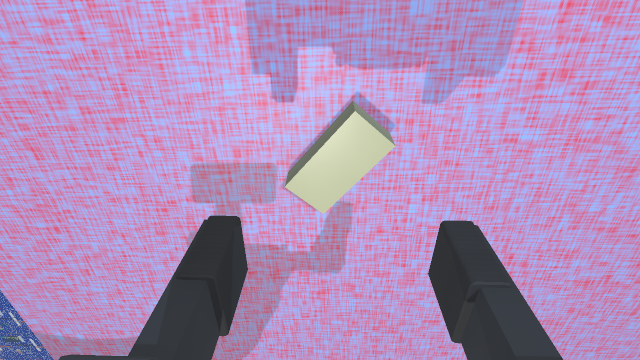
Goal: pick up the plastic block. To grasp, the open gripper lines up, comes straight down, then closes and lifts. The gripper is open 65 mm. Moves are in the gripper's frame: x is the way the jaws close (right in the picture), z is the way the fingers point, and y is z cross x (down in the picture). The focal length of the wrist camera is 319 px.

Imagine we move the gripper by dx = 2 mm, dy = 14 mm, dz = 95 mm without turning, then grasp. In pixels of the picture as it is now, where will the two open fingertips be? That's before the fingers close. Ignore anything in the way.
(285, 159) and (389, 161)

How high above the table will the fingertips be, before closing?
10 mm

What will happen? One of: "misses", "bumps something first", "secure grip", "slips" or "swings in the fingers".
secure grip
